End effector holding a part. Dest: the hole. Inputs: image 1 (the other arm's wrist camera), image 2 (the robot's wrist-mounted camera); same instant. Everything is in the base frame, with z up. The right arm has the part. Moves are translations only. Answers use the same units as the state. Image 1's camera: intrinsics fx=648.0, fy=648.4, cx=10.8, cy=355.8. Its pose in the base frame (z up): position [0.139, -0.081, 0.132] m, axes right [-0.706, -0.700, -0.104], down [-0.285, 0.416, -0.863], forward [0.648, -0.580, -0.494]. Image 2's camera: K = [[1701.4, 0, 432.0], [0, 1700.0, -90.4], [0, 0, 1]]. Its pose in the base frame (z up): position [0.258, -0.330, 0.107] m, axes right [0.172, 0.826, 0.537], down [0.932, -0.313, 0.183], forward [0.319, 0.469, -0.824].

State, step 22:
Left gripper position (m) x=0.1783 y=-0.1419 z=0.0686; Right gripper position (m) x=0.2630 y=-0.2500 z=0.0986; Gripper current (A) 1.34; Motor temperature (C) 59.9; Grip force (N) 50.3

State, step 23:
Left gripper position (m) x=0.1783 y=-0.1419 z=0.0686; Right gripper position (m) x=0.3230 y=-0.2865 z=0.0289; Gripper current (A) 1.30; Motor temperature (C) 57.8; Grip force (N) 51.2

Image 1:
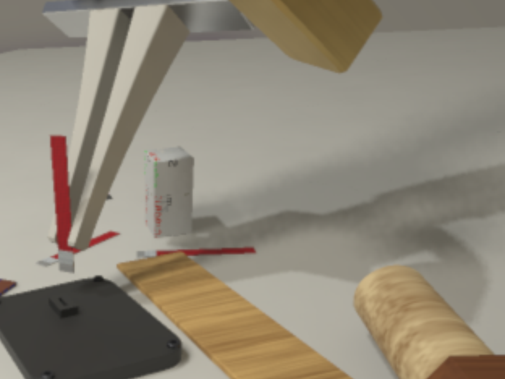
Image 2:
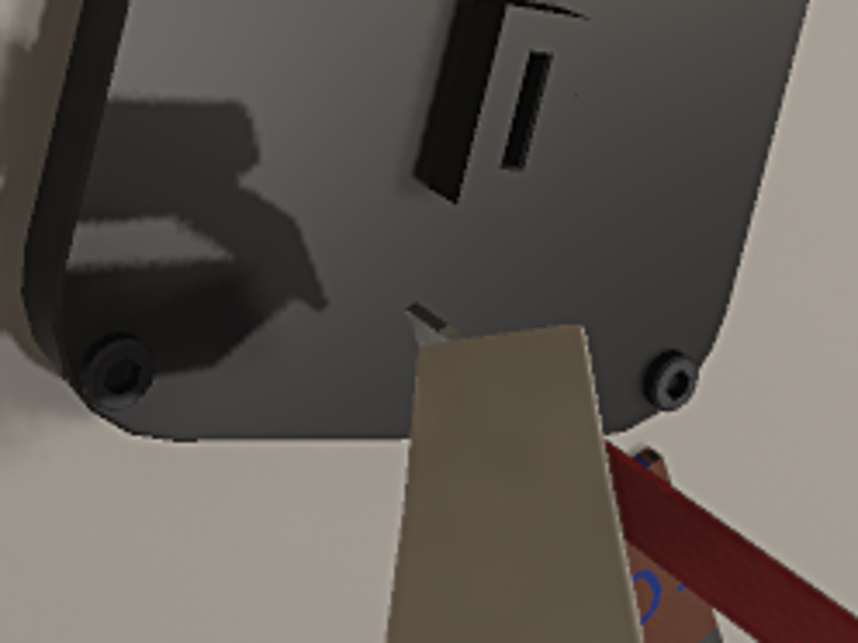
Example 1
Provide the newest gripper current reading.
1.30 A
